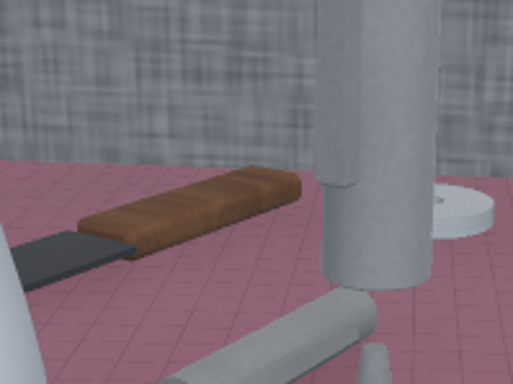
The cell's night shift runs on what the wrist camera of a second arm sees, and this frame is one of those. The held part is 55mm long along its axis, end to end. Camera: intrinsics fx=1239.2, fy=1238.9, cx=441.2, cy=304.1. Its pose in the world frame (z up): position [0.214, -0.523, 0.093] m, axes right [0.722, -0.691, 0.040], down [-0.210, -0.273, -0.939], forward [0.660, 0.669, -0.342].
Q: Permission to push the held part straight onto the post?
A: Yes. It's lined up and straight, so guide it straight on.

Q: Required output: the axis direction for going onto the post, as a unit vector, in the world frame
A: [0.00, 0.00, -1.00]

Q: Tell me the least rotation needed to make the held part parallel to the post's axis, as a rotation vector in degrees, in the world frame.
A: [0, 0, 0]

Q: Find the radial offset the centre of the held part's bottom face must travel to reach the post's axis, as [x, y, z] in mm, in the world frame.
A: [0.0, 0.0, 0.0]

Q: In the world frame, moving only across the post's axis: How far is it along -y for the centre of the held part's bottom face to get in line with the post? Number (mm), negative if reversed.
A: 0.0
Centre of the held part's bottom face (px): x=376, y=274
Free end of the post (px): x=374, y=347
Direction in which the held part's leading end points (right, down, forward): [-0.04, 0.94, 0.34]
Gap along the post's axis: 8.4 mm
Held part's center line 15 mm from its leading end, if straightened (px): x=379, y=136
